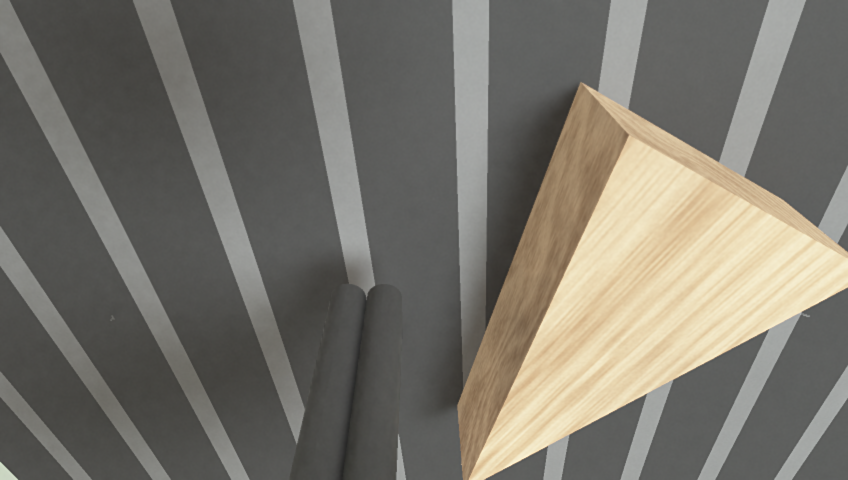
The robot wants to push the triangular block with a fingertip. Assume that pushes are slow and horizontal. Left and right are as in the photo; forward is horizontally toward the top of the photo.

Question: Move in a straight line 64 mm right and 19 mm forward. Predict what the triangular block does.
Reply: It slides, and turns clockwise by about 25° (seen from above).

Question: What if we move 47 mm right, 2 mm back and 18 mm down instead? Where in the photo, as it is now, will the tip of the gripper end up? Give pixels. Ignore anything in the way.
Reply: (552, 268)
